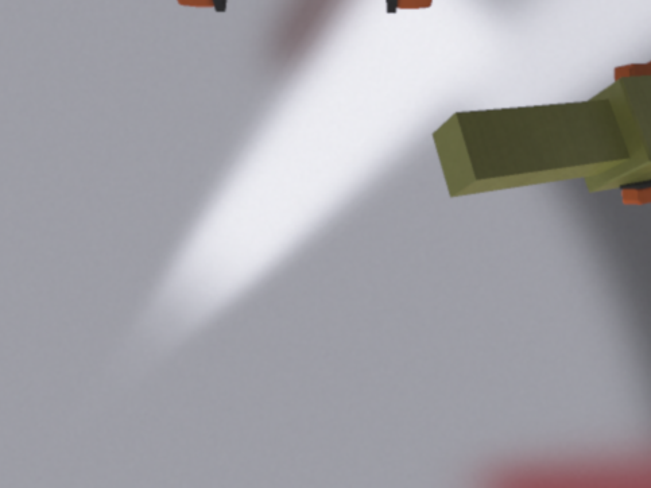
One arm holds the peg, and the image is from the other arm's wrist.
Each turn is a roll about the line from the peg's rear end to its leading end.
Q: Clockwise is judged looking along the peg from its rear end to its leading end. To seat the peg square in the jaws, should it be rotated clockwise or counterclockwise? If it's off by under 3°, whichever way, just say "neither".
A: Counterclockwise
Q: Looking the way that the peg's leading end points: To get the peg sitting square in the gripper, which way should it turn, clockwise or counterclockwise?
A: Counterclockwise
